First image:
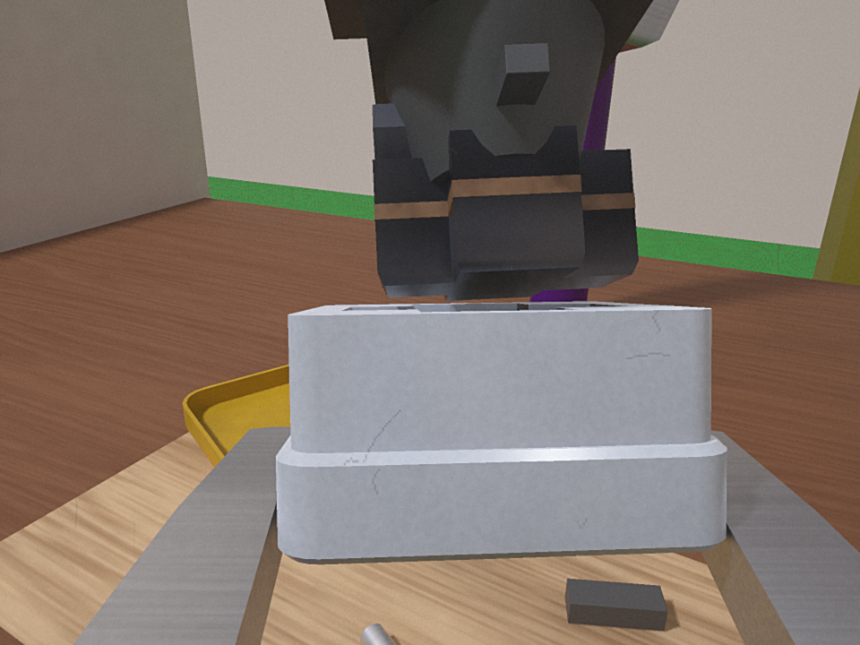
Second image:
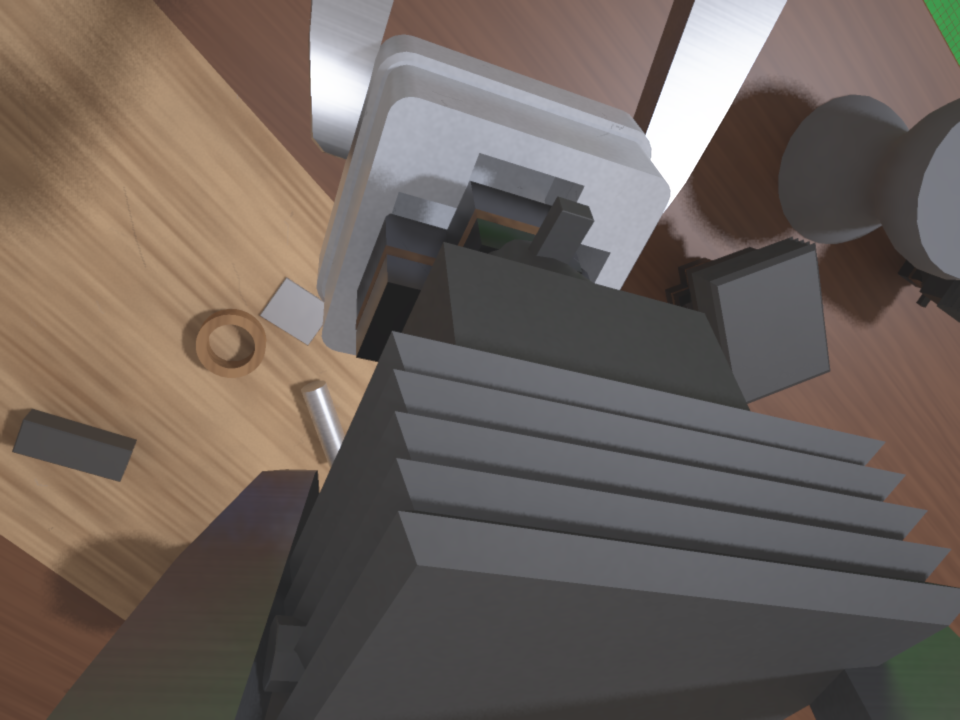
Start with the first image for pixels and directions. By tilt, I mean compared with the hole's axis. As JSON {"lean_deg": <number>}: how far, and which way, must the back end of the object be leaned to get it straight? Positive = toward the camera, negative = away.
{"lean_deg": 7}
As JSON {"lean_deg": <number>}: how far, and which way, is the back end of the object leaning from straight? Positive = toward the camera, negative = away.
{"lean_deg": -7}
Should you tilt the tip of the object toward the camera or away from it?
away
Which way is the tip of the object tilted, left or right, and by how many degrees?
Right, 3 degrees
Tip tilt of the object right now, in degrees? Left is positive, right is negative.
-3°
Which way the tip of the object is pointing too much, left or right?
It points too much to the right.
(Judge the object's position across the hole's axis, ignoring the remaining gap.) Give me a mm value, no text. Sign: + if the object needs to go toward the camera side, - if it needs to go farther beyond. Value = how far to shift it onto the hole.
1
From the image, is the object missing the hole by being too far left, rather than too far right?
No
